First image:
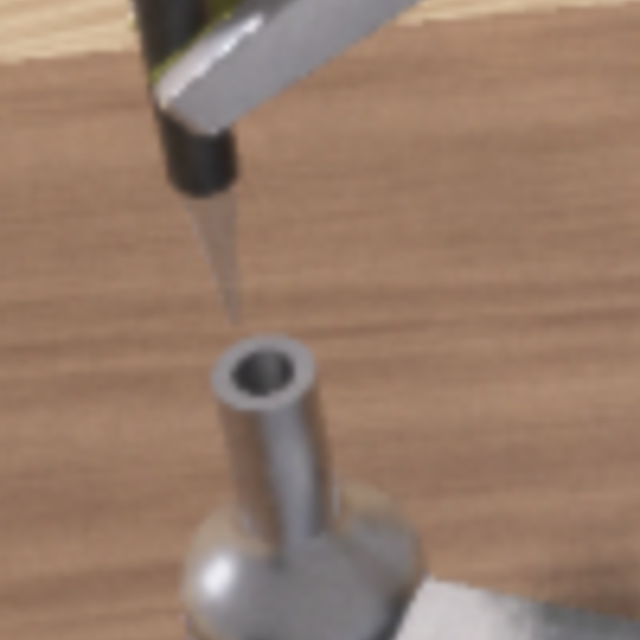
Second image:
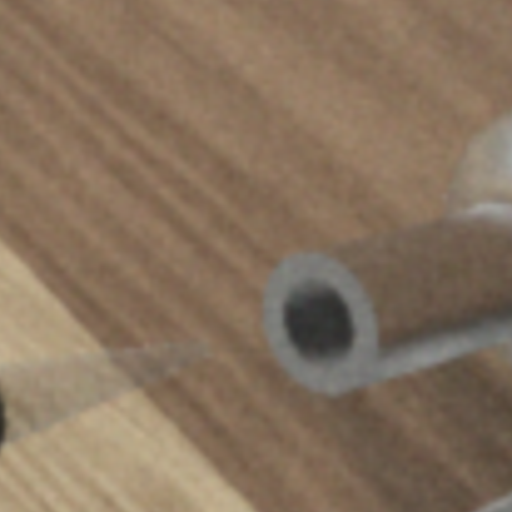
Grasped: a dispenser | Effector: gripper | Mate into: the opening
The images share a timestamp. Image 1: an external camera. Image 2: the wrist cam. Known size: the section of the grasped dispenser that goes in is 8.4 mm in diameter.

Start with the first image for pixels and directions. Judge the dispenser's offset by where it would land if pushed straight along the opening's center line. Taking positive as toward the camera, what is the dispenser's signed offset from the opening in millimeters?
+1.6 mm

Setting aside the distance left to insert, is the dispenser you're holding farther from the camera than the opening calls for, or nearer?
Nearer

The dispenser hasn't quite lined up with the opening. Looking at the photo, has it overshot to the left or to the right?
It has overshot to the left.

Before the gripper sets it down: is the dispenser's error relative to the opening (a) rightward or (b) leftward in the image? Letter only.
b

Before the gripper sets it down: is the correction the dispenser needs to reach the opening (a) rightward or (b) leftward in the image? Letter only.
a
